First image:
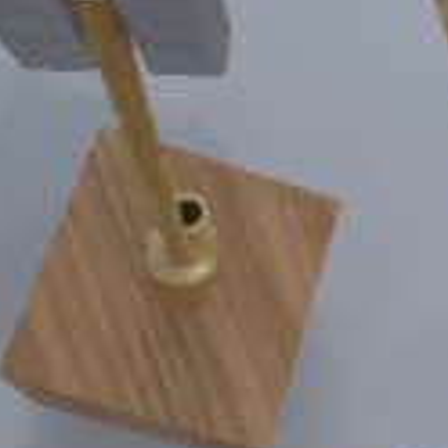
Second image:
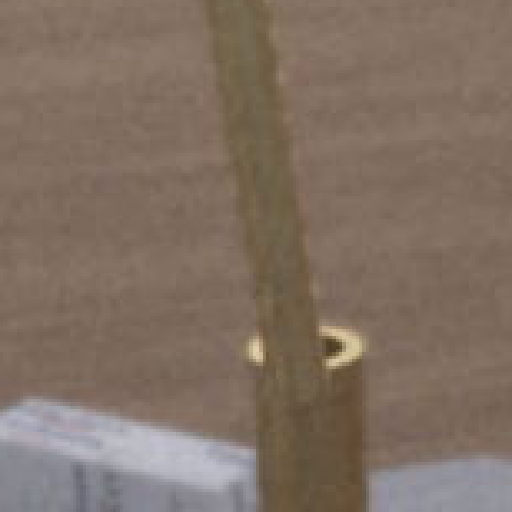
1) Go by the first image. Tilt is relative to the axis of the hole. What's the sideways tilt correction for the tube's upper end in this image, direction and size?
Right, 5.8°
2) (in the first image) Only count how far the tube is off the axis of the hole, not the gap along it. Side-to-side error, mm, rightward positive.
-1 mm
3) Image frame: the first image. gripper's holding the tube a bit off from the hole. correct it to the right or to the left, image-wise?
to the right
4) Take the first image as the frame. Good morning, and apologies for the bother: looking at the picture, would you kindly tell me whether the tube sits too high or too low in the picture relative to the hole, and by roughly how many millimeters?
Too low, by 10 mm
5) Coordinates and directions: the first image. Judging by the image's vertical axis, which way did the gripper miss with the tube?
Down
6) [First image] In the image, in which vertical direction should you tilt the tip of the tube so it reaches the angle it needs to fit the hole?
Up
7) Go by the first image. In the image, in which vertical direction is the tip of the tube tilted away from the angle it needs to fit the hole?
Down
